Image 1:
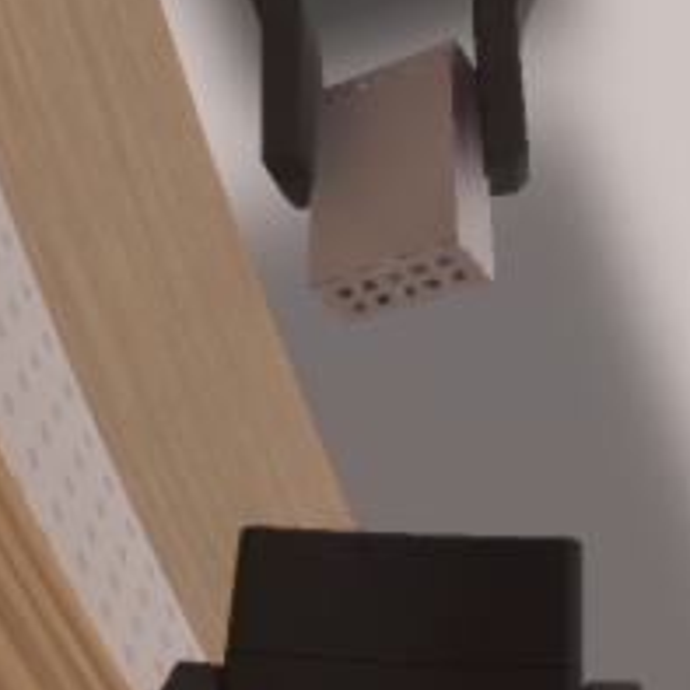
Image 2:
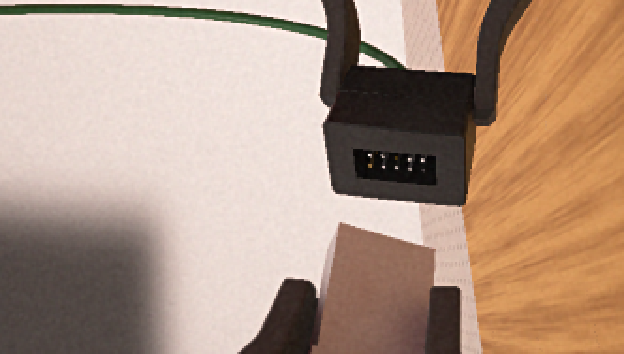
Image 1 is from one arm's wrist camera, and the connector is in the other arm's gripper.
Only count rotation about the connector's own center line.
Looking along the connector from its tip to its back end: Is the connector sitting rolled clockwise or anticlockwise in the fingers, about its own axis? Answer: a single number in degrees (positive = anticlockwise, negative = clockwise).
+22
